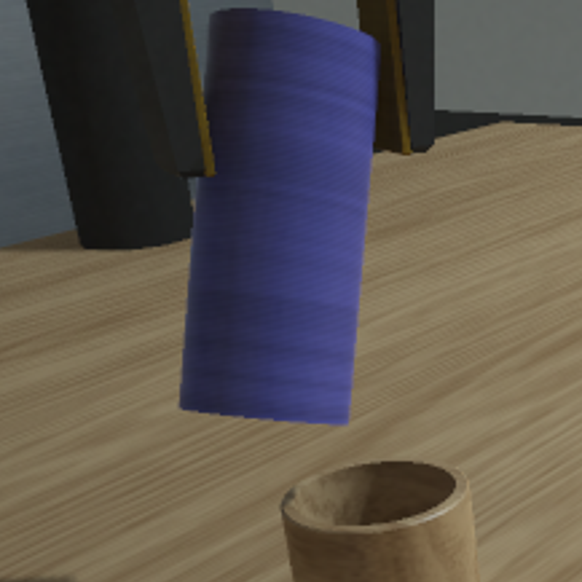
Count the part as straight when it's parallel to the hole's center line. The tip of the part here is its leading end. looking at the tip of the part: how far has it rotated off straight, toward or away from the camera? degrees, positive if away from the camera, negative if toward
-17°
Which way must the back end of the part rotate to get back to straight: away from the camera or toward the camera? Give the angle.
Toward the camera, 17°
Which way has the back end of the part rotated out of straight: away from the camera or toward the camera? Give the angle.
Away from the camera, 17°
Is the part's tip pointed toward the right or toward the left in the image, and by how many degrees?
Toward the left, 13°
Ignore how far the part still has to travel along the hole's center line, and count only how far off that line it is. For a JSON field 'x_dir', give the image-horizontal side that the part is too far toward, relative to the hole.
left
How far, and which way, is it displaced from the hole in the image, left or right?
16 mm left
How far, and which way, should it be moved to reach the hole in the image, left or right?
16 mm right
